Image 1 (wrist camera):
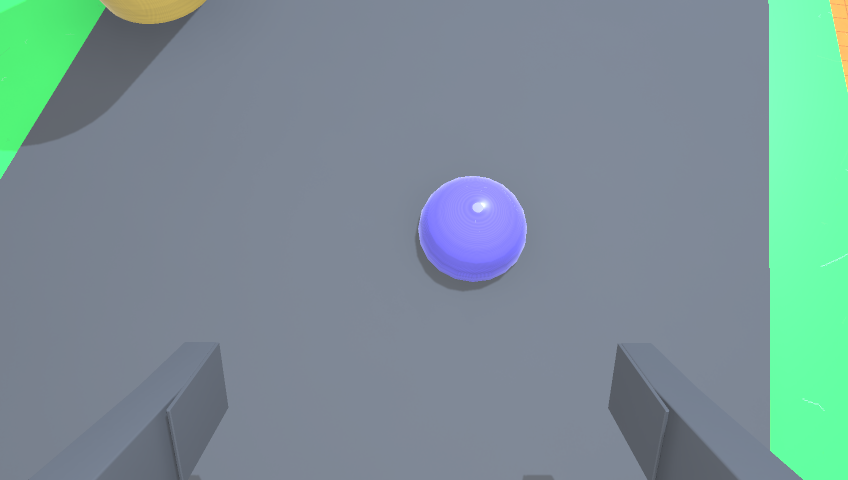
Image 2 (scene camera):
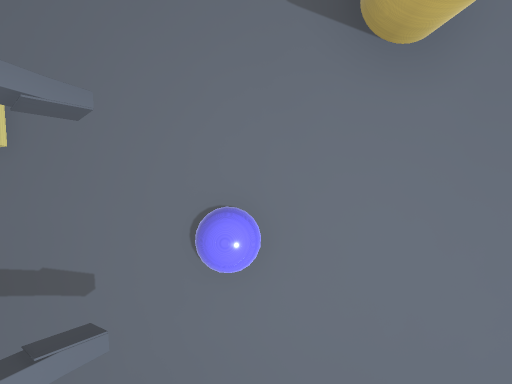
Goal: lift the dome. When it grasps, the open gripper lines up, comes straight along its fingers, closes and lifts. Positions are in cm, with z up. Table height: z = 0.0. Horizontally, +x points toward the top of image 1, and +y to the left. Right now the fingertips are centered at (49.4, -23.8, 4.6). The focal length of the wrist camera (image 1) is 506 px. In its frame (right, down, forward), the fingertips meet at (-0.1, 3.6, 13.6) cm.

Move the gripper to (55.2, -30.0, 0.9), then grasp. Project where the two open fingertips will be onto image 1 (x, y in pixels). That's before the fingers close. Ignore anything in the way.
(445, 228) and (719, 229)

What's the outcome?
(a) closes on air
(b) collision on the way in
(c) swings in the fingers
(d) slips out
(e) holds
b

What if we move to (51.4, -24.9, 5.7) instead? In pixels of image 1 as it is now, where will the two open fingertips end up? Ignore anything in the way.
(263, 294) and (659, 296)

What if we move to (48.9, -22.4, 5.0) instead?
(160, 394) and (566, 394)

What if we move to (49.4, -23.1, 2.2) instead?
(230, 384) and (563, 384)

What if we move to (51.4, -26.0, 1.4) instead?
(330, 325) and (633, 326)

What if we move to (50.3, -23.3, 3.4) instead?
(225, 350) and (575, 351)

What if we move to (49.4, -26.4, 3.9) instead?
(327, 378) and (695, 379)

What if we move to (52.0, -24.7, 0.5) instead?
(300, 314) and (587, 315)
